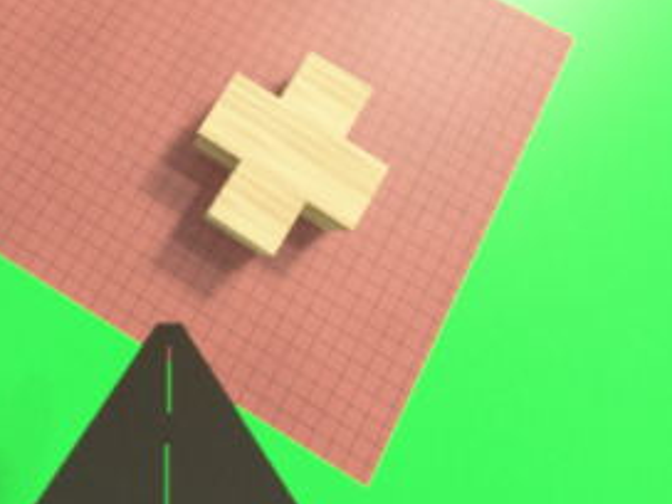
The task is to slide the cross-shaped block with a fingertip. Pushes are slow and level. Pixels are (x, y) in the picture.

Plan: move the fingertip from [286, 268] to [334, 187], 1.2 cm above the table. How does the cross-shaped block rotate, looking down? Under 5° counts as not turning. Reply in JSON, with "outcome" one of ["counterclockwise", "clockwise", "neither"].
{"outcome": "counterclockwise"}
